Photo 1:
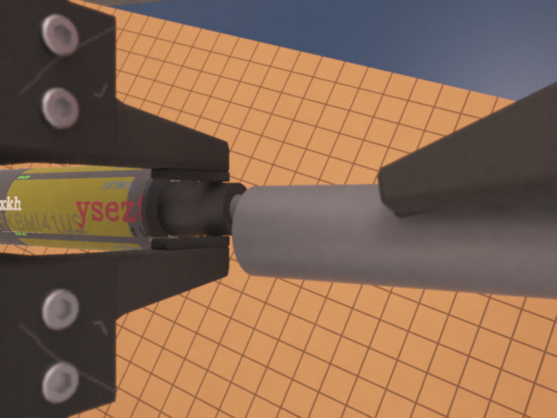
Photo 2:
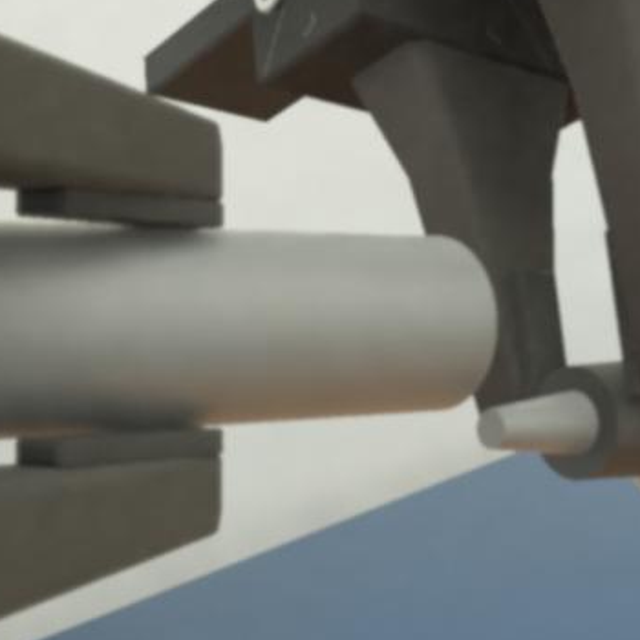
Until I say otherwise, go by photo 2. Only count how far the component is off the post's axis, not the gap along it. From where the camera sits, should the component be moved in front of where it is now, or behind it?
in front

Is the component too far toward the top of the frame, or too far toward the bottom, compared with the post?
Too far toward the top
